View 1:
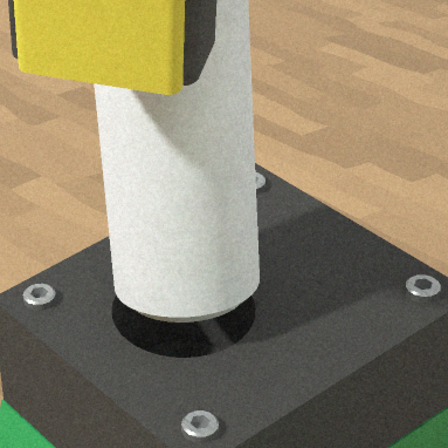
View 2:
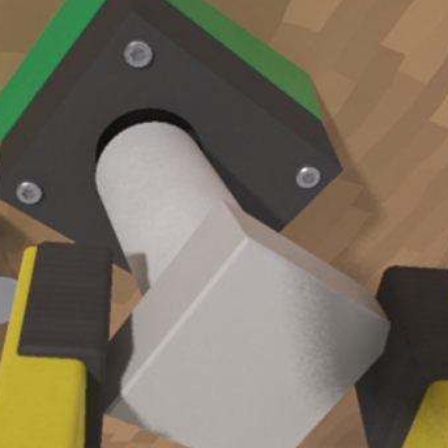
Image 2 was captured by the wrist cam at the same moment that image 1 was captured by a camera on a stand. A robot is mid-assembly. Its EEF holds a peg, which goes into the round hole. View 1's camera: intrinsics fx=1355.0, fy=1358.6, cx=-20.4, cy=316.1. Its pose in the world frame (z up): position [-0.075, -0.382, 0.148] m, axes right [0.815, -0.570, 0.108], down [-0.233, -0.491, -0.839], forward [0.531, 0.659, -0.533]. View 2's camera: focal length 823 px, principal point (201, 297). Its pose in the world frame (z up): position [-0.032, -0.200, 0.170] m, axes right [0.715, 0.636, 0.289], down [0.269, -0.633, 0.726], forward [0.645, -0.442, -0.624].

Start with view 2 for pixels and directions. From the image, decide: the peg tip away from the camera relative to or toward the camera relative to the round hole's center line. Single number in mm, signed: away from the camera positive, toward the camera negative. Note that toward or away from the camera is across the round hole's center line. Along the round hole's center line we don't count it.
+0.7
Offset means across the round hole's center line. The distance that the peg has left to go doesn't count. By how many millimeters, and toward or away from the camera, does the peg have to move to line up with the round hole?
0.7 mm toward the camera.
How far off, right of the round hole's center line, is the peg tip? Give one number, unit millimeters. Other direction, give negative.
-0.6
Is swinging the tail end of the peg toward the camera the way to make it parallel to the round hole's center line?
no
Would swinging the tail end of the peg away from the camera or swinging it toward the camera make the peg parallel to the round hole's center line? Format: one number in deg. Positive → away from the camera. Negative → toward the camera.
+5
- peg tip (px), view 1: (187, 293)
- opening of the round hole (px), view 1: (183, 309)
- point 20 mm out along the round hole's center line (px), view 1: (182, 203)
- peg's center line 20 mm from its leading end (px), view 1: (178, 171)
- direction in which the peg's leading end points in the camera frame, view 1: [0.14, 0.87, 0.48]
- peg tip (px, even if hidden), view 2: (147, 169)
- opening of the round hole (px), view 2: (149, 157)
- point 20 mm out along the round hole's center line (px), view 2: (155, 211)
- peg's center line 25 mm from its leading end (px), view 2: (180, 229)
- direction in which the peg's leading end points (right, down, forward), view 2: [-0.28, -0.54, 0.79]
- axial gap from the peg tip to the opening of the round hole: 3.8 mm
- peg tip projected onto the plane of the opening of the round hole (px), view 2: (146, 160)
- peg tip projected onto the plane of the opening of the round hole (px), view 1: (187, 311)
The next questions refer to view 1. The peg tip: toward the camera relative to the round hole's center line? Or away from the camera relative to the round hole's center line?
toward
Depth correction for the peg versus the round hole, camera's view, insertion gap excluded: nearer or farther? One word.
farther
